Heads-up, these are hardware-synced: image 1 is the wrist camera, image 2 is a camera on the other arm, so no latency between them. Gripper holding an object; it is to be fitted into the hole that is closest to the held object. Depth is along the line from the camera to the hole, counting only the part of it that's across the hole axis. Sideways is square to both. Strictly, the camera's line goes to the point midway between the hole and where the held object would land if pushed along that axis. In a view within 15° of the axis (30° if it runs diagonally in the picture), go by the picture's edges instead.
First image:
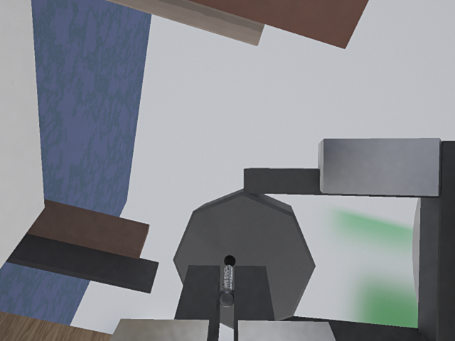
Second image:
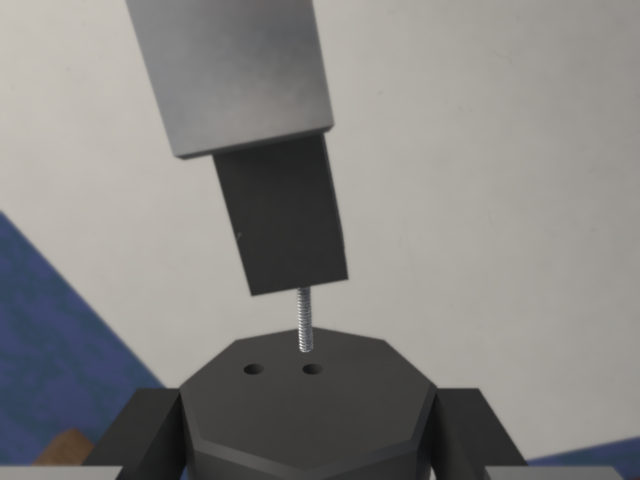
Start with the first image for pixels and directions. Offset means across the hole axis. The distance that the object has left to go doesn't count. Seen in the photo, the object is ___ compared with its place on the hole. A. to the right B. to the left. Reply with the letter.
A

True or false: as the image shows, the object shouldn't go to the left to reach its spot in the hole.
False

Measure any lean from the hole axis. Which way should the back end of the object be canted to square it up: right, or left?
It should be canted left.

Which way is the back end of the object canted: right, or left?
It's canted right.

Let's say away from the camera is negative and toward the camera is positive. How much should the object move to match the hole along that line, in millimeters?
+1 mm

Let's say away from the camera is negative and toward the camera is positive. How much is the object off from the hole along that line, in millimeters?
-1 mm

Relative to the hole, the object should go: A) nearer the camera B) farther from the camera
A
